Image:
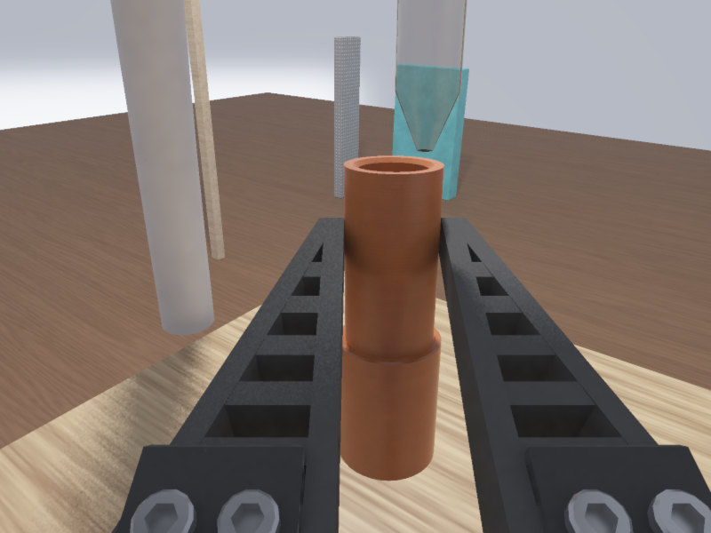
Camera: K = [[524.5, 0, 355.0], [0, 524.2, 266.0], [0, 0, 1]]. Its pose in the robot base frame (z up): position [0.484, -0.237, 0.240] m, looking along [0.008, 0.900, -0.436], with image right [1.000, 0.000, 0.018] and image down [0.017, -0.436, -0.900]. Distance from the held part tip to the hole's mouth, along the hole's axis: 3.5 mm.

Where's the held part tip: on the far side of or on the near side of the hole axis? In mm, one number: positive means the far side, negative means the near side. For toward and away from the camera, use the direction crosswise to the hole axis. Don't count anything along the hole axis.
-7.7

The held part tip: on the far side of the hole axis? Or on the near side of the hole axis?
Near side

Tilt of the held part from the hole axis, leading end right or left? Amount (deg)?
0 deg

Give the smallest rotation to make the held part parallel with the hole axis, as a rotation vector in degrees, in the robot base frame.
[0, 0, 0]

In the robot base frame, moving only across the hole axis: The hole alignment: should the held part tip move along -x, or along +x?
-x

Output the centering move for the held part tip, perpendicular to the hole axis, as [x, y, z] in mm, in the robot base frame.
[-4.0, 8.1, -0.7]

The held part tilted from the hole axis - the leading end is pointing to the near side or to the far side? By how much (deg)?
0 deg

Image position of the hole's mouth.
(393,164)

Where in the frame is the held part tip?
(424,150)

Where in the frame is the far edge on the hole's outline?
(394,158)

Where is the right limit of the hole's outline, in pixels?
(429,164)

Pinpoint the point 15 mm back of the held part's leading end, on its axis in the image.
(429,42)

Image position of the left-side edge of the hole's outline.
(357,163)

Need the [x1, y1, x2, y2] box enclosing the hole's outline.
[357, 158, 429, 171]

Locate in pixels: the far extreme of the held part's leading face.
(424,149)

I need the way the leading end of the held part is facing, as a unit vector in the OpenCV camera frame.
[0.00, 0.93, 0.36]

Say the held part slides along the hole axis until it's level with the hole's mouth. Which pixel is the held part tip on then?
(423,173)
